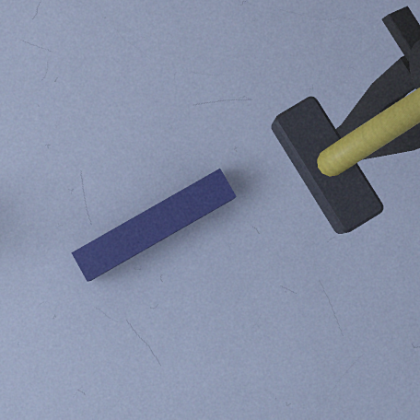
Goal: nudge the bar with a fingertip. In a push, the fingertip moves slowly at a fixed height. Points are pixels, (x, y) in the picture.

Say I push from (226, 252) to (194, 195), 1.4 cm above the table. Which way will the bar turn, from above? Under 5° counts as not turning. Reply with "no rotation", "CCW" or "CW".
CCW
